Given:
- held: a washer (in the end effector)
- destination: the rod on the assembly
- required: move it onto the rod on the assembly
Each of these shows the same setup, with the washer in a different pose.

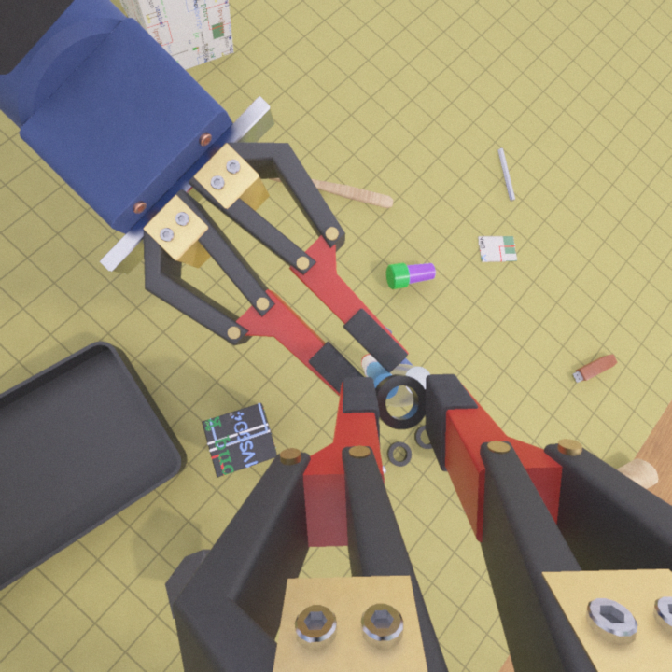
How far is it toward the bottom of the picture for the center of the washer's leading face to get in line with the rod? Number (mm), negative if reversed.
-4.0

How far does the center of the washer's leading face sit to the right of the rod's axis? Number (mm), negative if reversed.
3.5

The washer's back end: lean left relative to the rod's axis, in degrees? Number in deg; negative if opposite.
-11
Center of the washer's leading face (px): (397, 400)
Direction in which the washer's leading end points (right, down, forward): [-0.16, 0.00, 0.99]

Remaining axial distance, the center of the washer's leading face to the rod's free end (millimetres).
Unclear from nearly end-on: roughly 0 to 9 mm. A side view would help.

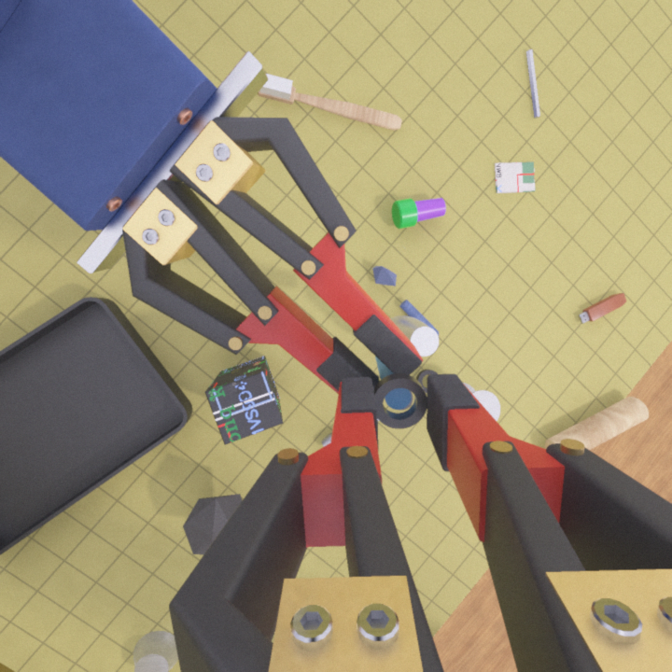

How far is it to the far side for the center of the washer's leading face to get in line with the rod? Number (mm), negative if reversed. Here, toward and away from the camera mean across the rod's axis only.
0.0

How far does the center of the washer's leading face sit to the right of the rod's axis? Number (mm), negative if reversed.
0.0

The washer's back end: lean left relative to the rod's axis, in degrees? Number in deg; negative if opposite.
0
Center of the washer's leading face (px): (398, 397)
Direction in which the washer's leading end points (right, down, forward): [0.02, -0.26, 0.97]
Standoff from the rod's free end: 0.1 mm

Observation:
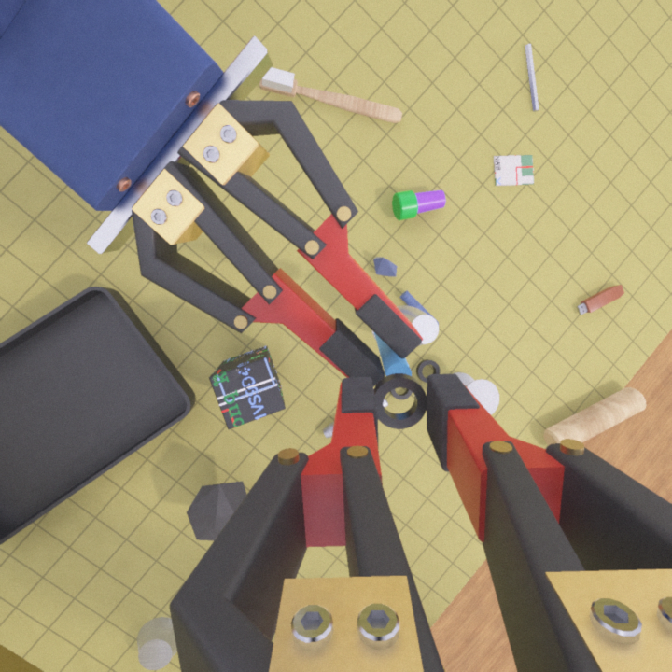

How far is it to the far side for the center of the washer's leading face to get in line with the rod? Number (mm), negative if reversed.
-5.6

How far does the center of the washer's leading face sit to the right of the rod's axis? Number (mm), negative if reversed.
-2.8

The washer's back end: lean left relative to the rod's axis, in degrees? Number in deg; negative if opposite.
-2
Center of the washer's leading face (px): (397, 398)
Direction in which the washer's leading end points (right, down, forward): [0.00, -0.22, 0.97]
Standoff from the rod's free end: 6.1 mm

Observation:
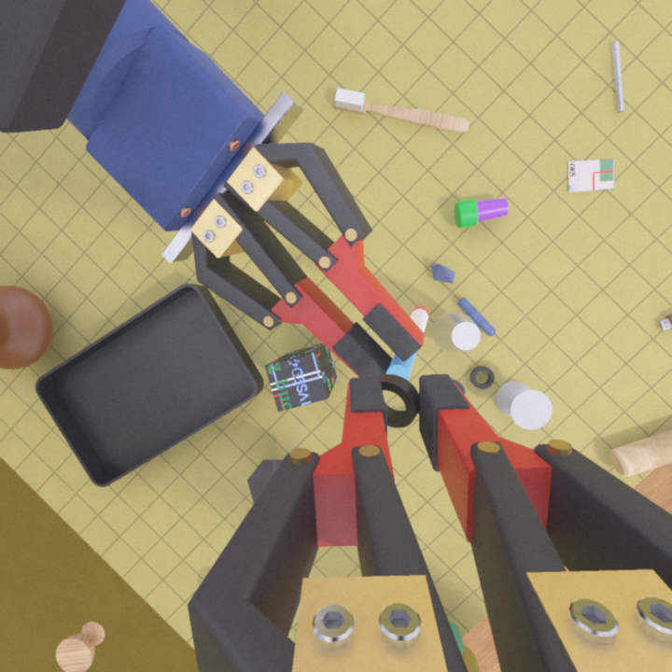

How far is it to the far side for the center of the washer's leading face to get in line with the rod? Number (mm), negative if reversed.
2.7

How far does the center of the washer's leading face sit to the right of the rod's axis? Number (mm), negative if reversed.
2.2

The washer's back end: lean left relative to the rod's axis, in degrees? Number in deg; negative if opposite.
12
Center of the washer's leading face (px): (396, 396)
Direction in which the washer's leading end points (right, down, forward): [0.51, -0.43, 0.75]
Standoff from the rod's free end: 26.3 mm

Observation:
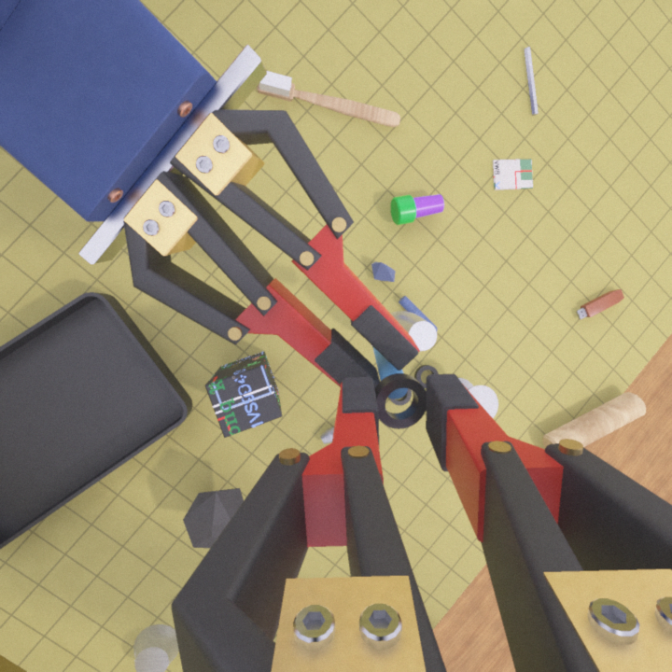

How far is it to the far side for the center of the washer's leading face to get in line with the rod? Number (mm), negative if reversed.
-2.7

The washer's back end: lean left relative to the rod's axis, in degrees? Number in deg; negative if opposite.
-10
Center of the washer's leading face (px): (397, 397)
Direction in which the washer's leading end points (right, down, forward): [-0.17, -0.25, 0.95]
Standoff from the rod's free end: 3.1 mm

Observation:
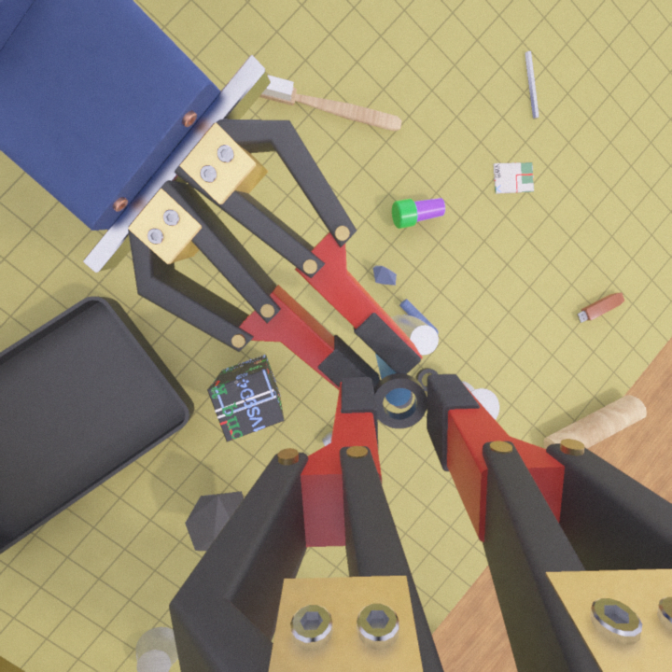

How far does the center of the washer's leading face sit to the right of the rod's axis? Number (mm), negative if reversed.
-0.3

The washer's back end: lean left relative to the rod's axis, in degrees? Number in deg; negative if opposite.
0
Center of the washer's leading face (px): (398, 397)
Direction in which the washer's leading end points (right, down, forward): [0.02, -0.26, 0.97]
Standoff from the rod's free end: 3.2 mm
